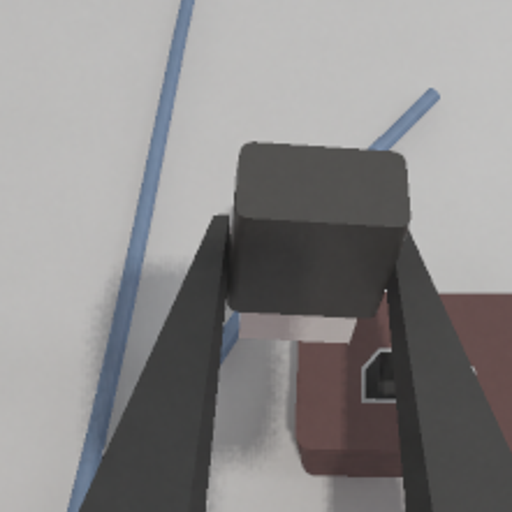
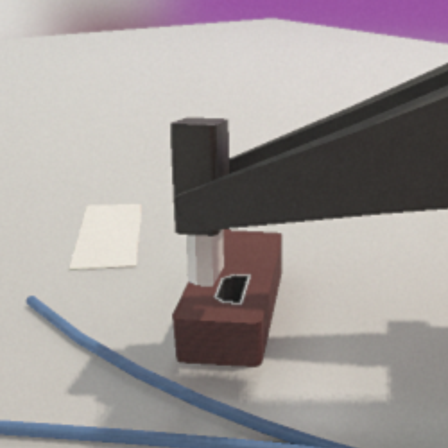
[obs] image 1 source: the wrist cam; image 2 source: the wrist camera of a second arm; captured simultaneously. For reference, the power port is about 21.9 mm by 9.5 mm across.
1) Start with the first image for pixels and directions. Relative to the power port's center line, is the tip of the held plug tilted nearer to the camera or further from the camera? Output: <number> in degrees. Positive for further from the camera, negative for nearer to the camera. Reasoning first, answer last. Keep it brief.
Tip at [294, 318]
30 mm back along its center line: [310, 244]
If it were straight, that would be at [281, 244]
The difference has a component of 0.4 px further from the camera
At about 5.4 px/mm, that's 0.4 / 5.4 = 0.1 mm
Its top leans asin(0.1 / 30) = 0° that way
Answer: 0
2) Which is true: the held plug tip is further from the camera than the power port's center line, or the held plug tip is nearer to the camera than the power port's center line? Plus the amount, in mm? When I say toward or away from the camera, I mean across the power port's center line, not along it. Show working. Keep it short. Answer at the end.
The first image: tip at [294, 318], power port at [418, 375]
The second image: tip at [205, 275], power port at [232, 288]
Let g be the gap along the axis, d the offset away from the first image's camera, and s the offset to the right in the first image
s ≈ -24.4 mm
In the first image it looks 6.4 mm out along the axis: 0.34 g + 0.92 d + 0.18 s = 6.4
In the second image it looks 4.5 mm out along the axis: 0.89 g + 0.07 d + 0.46 s = 4.5
Solving: g = 17.2 mm, d = 5.4 mm
Answer: further, 5.4 mm
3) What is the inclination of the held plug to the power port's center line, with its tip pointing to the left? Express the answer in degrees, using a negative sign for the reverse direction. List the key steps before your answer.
Tip at [294, 318]
30 mm back along its center line: [310, 244]
If it were straight, that would be at [281, 244]
The difference has a component of 28.7 px to the right
At about 5.87 px/mm, that's 28.7 / 5.87 = 4.9 mm
Its top leans asin(4.9 / 30) = 9° that way, so its tip points to the left
Answer: +9
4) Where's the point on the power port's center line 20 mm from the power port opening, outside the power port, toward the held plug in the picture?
[422, 336]
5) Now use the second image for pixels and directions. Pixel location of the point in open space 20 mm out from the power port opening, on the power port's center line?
[230, 239]
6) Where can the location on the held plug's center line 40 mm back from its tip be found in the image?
[201, 152]
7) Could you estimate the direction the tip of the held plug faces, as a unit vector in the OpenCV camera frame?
[-0.04, 0.92, 0.39]
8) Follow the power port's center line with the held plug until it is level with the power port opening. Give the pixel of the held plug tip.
[208, 320]
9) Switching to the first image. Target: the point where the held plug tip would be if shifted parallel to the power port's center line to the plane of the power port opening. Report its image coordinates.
[300, 353]
